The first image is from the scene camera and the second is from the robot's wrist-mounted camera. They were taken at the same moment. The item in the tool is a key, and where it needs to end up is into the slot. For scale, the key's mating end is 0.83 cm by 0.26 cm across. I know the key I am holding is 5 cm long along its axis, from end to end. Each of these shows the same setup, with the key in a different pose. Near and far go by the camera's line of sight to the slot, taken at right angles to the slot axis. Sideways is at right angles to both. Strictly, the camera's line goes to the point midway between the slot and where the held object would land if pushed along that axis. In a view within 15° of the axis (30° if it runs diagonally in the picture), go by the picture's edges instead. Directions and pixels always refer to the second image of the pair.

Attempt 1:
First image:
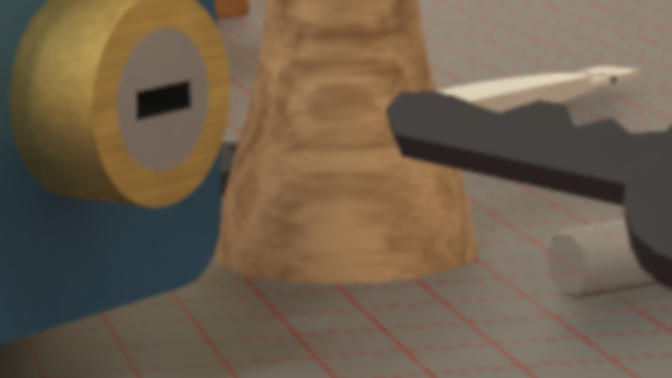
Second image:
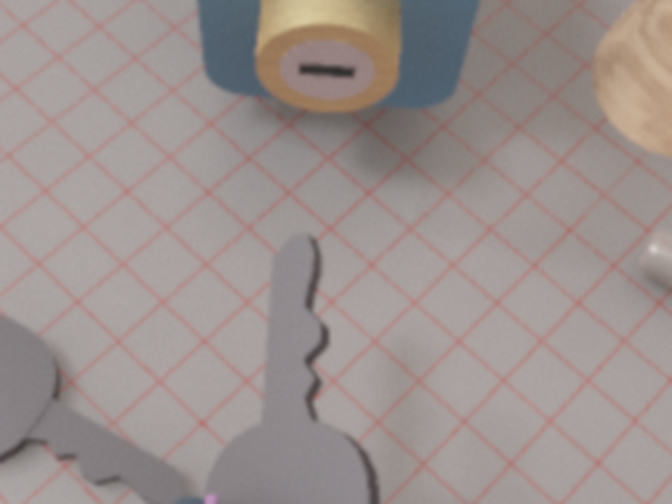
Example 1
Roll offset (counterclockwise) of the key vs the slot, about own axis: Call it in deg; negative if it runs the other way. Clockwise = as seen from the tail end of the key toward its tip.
29

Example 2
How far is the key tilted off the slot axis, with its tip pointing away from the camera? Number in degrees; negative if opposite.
-6

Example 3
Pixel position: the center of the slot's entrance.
[327, 70]

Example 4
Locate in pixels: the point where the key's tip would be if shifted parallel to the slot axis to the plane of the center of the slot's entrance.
[316, 64]

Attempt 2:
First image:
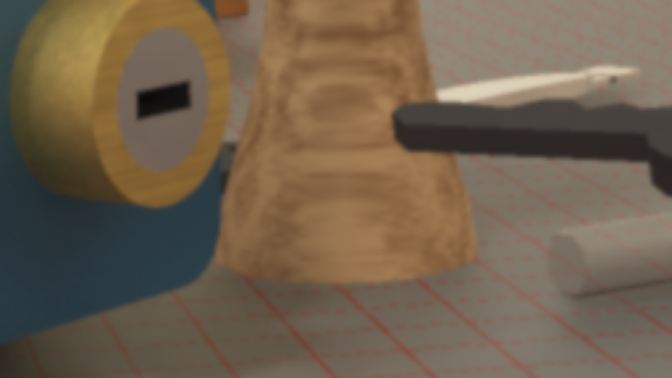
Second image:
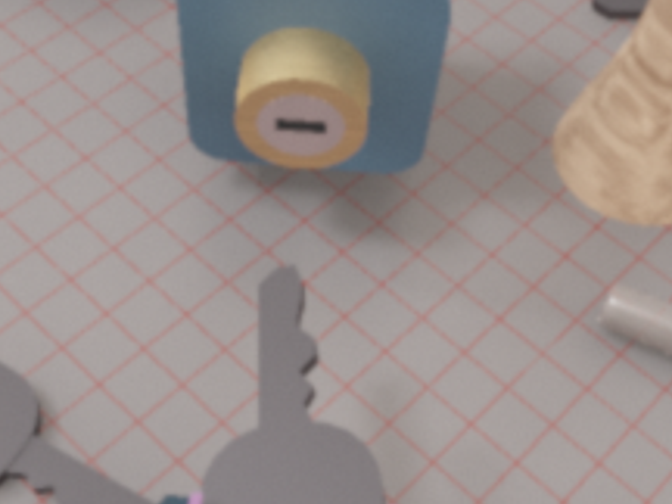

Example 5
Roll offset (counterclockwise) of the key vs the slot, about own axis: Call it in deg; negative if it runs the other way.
11

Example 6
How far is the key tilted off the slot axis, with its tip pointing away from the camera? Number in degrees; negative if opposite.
2

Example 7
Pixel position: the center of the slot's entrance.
[300, 126]

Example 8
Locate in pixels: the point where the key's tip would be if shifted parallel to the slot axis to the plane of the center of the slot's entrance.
[300, 126]

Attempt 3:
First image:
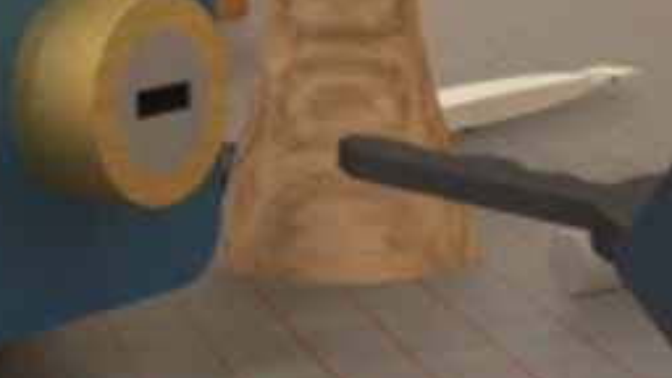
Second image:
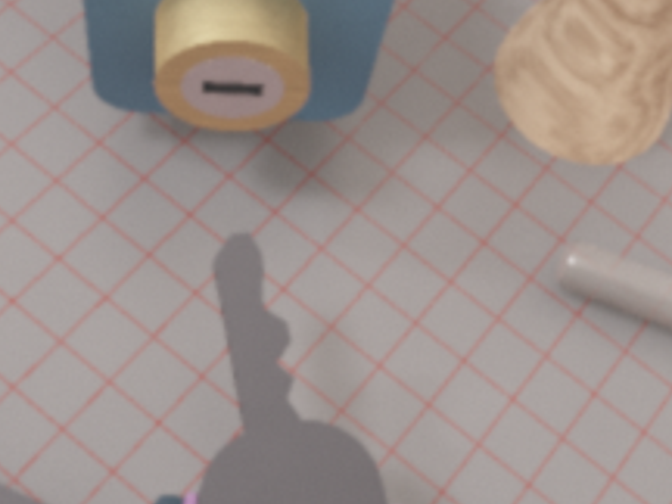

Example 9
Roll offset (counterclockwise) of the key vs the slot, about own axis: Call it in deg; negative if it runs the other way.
1

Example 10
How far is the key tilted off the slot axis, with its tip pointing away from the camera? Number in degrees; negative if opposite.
-9

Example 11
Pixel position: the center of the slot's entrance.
[232, 88]

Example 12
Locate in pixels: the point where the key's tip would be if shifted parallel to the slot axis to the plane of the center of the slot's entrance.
[237, 102]

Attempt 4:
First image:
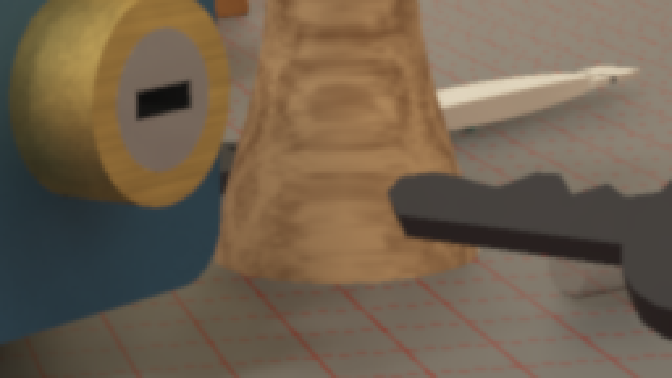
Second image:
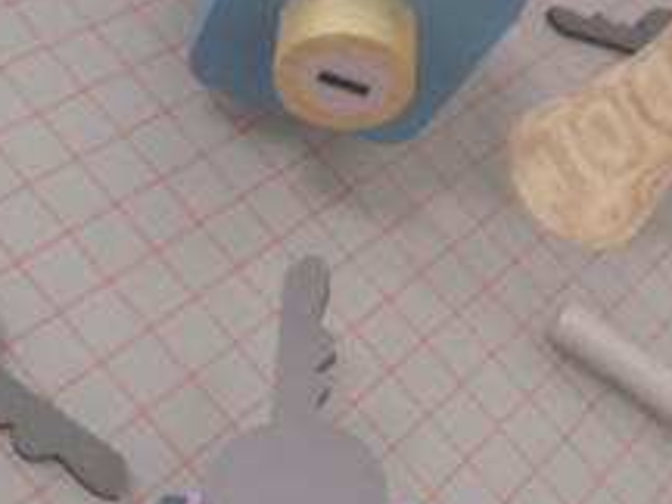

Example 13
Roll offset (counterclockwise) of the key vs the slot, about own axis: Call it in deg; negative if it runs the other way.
28

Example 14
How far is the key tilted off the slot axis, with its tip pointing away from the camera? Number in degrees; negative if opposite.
0

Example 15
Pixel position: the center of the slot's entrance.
[343, 83]

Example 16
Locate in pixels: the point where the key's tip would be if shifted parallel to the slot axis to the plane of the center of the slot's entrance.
[326, 110]

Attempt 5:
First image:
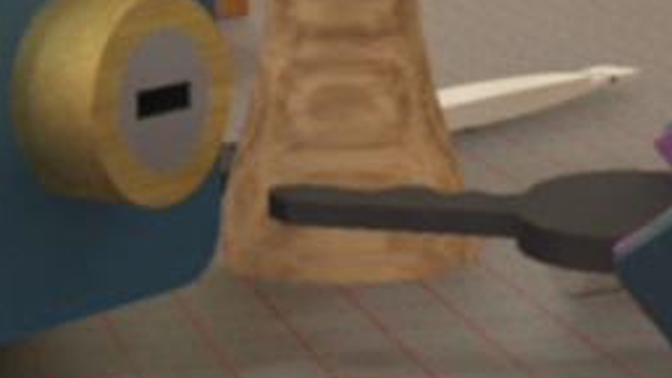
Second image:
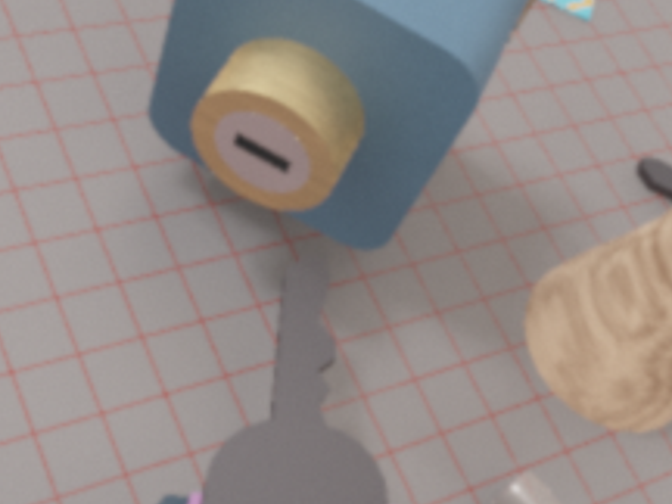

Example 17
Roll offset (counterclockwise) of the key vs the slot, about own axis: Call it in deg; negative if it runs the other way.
4

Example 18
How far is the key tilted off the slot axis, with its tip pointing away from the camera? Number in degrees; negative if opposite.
0

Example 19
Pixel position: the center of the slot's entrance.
[262, 153]

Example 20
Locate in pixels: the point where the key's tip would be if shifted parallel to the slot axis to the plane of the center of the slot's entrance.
[321, 247]

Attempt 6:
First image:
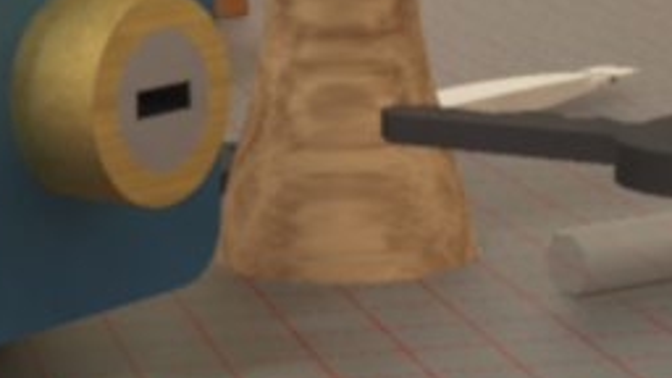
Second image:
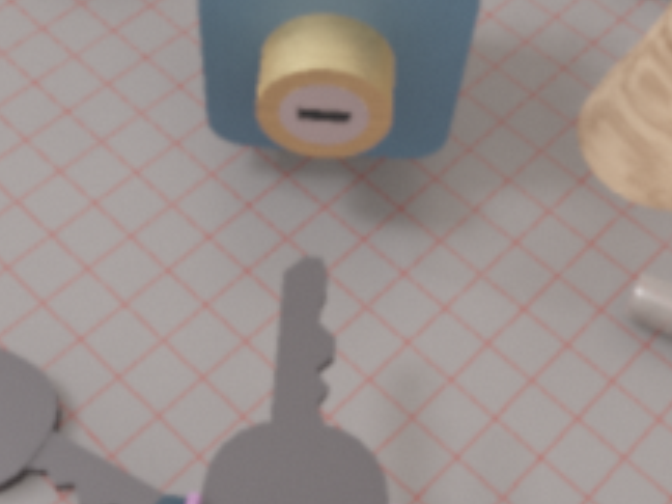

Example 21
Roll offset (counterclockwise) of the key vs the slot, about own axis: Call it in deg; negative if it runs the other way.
0

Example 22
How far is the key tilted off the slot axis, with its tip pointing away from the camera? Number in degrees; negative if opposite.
0

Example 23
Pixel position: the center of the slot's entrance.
[324, 115]

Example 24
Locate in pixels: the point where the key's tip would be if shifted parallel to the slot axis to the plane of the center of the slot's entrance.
[324, 115]
